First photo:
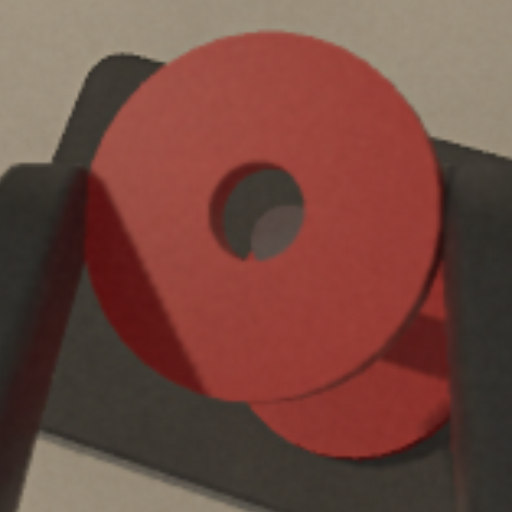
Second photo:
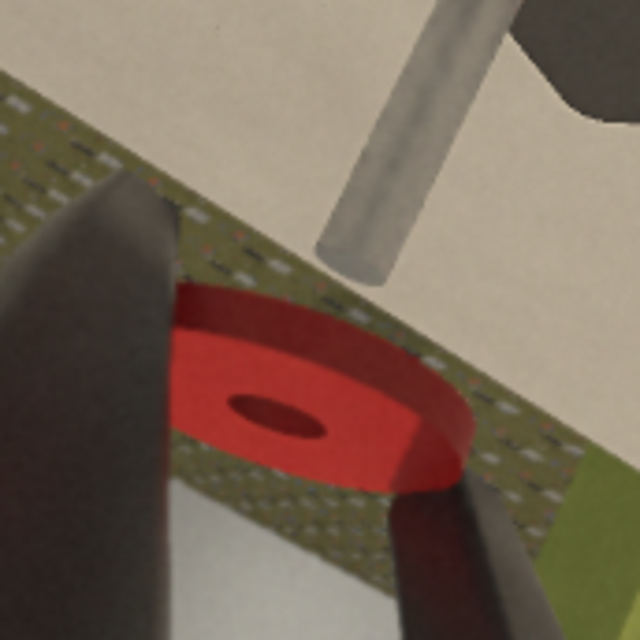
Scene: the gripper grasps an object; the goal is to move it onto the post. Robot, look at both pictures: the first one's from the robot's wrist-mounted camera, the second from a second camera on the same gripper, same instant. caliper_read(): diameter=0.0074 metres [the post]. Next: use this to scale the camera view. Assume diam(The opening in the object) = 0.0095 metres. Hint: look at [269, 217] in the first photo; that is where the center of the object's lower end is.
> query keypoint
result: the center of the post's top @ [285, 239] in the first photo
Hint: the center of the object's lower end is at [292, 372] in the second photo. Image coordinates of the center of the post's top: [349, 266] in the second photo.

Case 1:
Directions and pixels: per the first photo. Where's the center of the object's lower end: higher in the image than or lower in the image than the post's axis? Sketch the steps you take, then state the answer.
Leading end at [269, 217], post at [285, 239]
Gap along the axis ≈ 11.9 mm
Pushed straight on, it lands at [293, 246]
Its miss has a component of 7.4 px down in the image
Scale that way ≈ 9.39 px/mm
Offset = 7.4 / 9.39 = 0.8 mm
Answer: Lower
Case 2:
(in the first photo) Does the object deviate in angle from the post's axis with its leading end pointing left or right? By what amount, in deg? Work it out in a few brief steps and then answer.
Leading end at [269, 217]
10 mm back along its center line: [238, 202]
If it were straight, that would be at [247, 189]
The difference has a component of 8.9 px left
At about 10.83 px/mm, that's 8.9 / 10.83 = 0.8 mm
Its back end leans asin(0.8 / 10) = 5° that way, so its leading end points right
Answer: 5 deg right
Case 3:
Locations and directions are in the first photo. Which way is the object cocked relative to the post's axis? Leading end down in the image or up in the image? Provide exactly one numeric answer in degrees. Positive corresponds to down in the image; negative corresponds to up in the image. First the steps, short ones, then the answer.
Leading end at [269, 217]
10 mm back along its center line: [238, 202]
If it were straight, that would be at [247, 189]
The difference has a component of 11.7 px down in the image
At about 10.71 px/mm, that's 11.7 / 10.71 = 1.1 mm
Its back end leans asin(1.1 / 10) = 6° that way, so its leading end points up in the image
Answer: -6
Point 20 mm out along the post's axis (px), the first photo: [243, 187]
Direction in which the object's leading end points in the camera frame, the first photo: [0.22, 0.24, 0.95]
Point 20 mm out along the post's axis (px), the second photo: [257, 455]
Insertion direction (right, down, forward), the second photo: [0.41, -0.89, 0.23]
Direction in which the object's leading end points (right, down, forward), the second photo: [0.28, -0.92, 0.28]
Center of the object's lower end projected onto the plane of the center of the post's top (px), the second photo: [347, 260]
